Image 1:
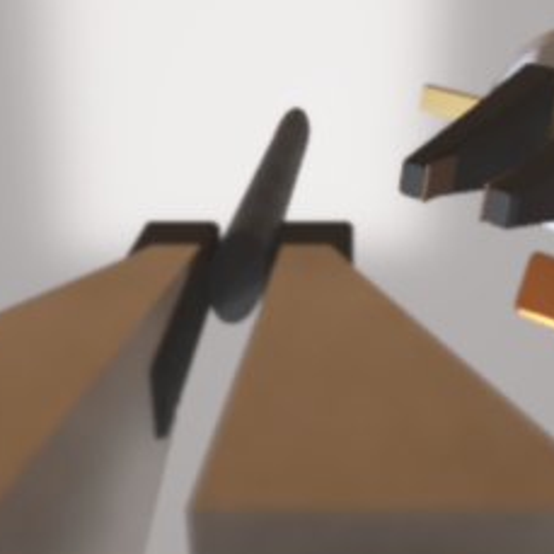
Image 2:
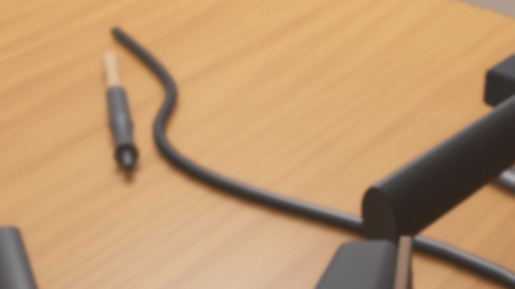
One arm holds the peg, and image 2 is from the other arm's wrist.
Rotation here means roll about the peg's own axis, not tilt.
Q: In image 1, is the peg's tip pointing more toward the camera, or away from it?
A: away
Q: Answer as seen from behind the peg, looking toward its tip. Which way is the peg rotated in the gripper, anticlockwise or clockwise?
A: clockwise
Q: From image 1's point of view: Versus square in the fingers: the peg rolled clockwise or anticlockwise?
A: clockwise
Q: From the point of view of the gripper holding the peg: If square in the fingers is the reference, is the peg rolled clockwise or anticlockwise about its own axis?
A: clockwise
